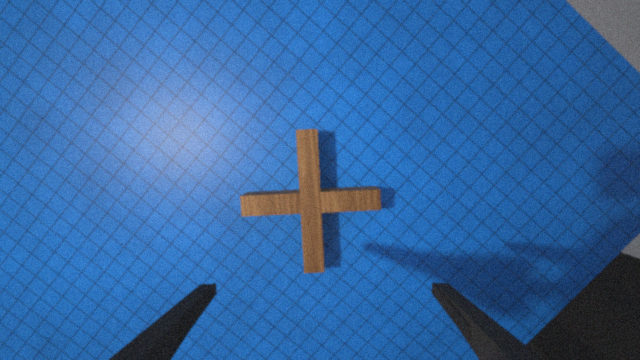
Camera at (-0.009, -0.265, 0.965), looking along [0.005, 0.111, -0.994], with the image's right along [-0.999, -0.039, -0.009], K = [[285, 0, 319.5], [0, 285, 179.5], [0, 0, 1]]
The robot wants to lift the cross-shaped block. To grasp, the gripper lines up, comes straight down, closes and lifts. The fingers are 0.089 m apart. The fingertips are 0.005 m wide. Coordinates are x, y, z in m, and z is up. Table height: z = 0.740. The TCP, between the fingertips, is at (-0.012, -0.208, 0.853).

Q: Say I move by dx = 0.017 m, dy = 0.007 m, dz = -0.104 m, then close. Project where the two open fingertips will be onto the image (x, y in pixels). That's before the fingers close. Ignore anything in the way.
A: (243, 231) and (357, 230)

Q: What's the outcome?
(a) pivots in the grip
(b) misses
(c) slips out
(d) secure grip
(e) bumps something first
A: d
